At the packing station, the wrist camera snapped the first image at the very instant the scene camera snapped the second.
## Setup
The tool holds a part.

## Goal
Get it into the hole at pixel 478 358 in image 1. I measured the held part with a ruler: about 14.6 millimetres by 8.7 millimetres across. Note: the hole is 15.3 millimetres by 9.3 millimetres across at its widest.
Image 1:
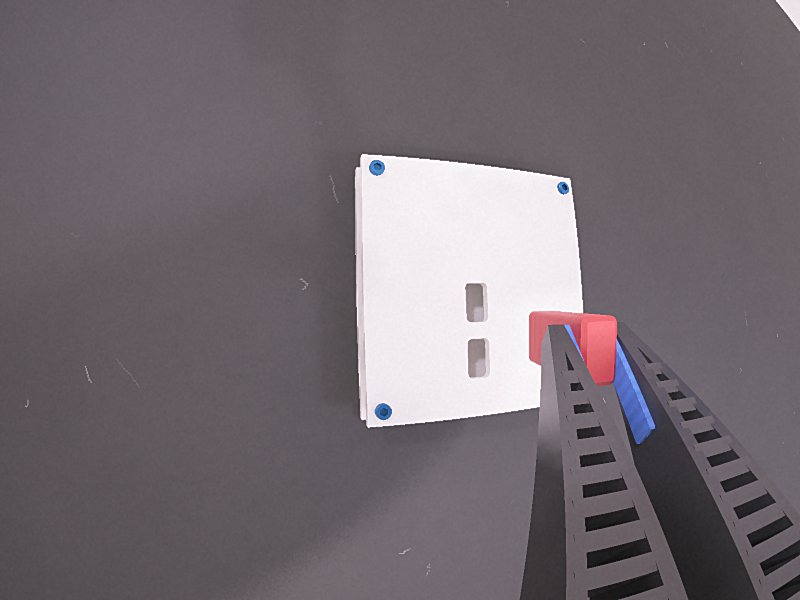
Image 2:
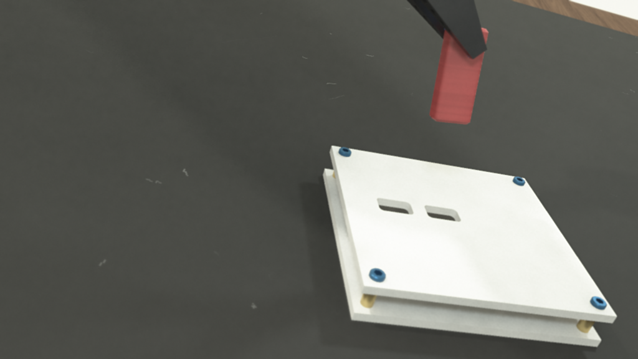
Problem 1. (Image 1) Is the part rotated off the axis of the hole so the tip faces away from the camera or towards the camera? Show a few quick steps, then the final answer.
Tip at (541, 336)
30 mm back along its center line: (588, 348)
If it were straight, that would be at (615, 335)
The difference has a component of 23.1 px towards the camera
At about 3.17 px/mm, that's 23.1 / 3.17 = 7.3 mm
Its rear end leans asin(7.3 / 30) = 14° that way, so its tip points away from the camera
So: away

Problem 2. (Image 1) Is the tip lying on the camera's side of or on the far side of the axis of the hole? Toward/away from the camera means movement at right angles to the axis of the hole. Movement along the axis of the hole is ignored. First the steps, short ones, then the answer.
Image 1: tip at (541, 336), hole at (478, 358)
Image 2: tip at (449, 121), hole at (395, 206)
Let g be the gap along the axis, d the offset away from image 1's camera, and s the offset downward in image 1
s ≈ -8.6 mm
In image 1 it looks 17.2 mm out along the axis: 0.44 g + 0.89 d + 0.06 s = 17.2
In image 2 it looks 38.1 mm out along the axis: 0.86 g - 0.49 d - 0.14 s = 38.1
Solving: g = 42.3 mm, d = -1.0 mm
So: camera's side

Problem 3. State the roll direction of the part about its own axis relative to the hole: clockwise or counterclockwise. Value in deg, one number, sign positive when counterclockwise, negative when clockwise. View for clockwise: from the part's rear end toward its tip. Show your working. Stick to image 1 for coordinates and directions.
Across its tip, its midline runs from (541, 357) to (541, 314)
Matched to the hole, that would run from (541, 357) to (541, 314)
So it's rolled about 0°
So: 0

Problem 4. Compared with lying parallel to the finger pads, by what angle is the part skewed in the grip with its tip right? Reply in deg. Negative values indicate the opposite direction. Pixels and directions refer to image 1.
0
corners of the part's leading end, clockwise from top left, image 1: (530, 314), (552, 313), (551, 357), (530, 358)
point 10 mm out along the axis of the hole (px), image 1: (491, 359)
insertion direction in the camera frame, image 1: [-0.27, 0.09, 0.96]
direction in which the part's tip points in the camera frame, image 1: [-0.02, 0.01, 1.00]
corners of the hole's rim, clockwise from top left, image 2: (375, 197), (409, 202), (414, 215), (379, 210)
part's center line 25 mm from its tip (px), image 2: (461, 56)
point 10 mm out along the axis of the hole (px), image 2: (402, 186)
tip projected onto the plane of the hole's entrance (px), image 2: (414, 208)
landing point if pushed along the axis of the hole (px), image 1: (477, 335)

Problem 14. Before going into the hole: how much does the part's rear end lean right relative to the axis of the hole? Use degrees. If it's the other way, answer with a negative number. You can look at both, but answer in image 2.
-10

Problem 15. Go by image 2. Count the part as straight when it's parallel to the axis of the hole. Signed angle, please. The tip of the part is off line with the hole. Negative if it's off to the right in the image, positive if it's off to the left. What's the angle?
-10°
